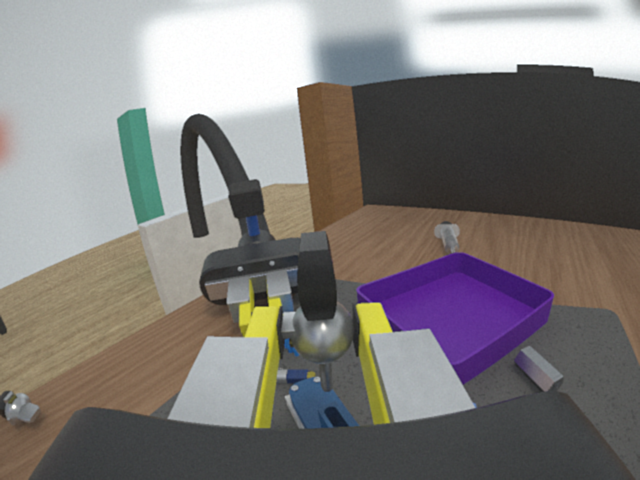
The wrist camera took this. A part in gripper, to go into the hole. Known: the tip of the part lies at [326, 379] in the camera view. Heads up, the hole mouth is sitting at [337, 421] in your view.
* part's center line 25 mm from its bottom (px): [322, 339]
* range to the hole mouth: 17.0 cm
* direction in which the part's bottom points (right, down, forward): [0.08, 0.94, 0.34]
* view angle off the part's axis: 44.2°
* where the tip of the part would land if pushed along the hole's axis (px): [331, 412]
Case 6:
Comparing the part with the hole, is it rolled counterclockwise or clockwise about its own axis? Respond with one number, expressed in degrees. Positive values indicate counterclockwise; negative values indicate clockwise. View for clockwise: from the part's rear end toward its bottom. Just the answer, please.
-22.6
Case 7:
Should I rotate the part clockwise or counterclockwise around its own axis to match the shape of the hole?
counterclockwise
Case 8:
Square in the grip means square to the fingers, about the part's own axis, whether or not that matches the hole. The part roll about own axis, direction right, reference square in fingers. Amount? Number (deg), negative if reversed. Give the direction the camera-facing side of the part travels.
0.1
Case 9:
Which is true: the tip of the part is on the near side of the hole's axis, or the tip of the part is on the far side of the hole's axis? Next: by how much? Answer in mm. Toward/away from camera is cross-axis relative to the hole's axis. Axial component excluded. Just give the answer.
far side, 6.6 mm
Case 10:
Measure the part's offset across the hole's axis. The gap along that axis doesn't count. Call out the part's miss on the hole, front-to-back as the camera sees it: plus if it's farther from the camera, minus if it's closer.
+6.6 mm
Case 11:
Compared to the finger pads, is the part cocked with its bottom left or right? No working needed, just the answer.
right
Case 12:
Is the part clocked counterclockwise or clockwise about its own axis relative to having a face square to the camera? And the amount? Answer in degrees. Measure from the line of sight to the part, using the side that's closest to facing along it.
clockwise, 1.3°
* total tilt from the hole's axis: 2.2°
